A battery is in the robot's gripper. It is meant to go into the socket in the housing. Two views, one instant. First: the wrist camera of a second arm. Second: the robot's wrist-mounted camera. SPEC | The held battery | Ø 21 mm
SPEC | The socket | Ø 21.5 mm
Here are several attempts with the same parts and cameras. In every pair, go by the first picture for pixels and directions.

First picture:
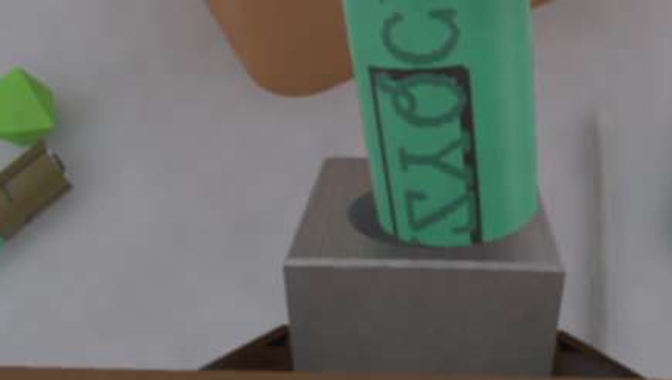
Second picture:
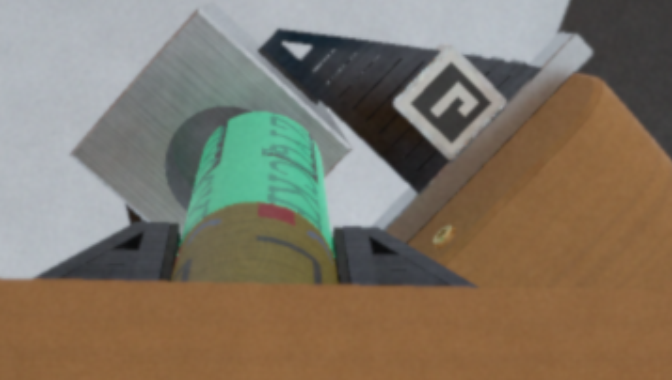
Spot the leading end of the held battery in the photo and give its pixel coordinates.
[457, 206]
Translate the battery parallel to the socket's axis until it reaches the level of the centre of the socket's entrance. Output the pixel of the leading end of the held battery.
[456, 227]

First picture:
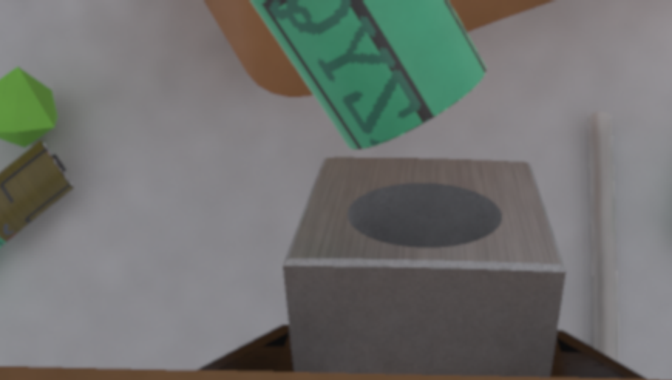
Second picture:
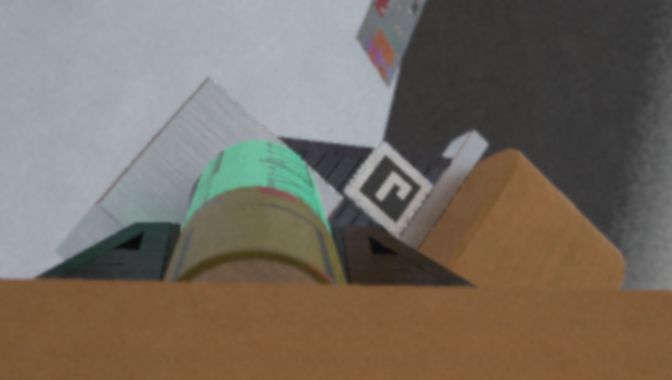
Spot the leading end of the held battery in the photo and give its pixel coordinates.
[417, 106]
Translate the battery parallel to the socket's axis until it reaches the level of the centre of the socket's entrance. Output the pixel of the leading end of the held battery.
[415, 207]
